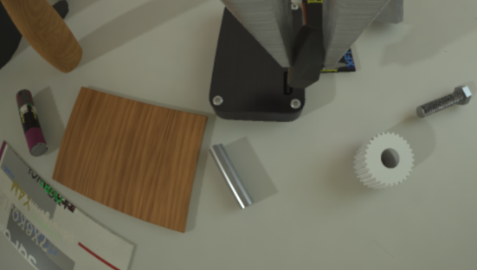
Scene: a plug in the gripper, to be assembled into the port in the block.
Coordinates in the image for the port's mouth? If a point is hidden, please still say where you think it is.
(288,83)
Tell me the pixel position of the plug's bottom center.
(293,68)
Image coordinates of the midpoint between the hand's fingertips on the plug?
(307,59)
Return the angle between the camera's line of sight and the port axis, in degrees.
27°
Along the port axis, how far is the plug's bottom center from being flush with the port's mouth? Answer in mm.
27.1 mm
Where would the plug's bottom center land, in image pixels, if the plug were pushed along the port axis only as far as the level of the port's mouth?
(288,94)
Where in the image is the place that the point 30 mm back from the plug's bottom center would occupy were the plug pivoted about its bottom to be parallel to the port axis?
(302,26)
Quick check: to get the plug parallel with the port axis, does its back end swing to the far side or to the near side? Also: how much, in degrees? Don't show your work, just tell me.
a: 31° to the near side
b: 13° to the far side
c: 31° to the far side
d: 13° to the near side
b
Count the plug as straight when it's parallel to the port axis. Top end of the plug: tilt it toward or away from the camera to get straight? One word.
away
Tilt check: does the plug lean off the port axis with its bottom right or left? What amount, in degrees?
Left, 11°
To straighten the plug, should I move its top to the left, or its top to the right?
Top to the left
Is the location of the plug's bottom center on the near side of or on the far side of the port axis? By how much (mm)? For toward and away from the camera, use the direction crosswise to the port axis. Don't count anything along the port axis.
Near side, 6.5 mm
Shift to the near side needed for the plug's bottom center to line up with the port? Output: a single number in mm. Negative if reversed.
-6.5
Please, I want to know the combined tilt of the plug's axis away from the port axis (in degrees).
17°
